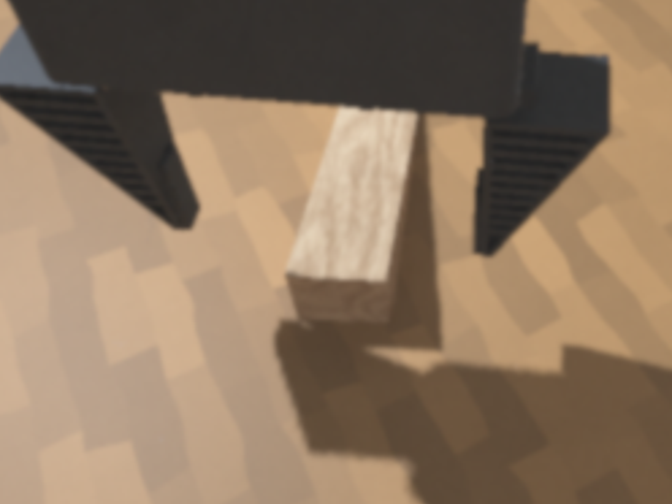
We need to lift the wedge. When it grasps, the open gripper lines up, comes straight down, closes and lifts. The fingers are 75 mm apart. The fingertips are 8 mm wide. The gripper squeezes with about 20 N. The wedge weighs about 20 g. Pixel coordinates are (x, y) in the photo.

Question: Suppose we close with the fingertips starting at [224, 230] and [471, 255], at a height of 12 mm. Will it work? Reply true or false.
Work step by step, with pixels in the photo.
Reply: Way in: clear.
The fingers overlap it by 8 mm from their tips.
Width at the pads: 27 mm
Once gripped, the pads press on it head-on.
Weight: about 20 g
Center of mass: [358, 212], 16 mm horizontally from the middle of where it's gripped
The pads can hold that.
Answer: true
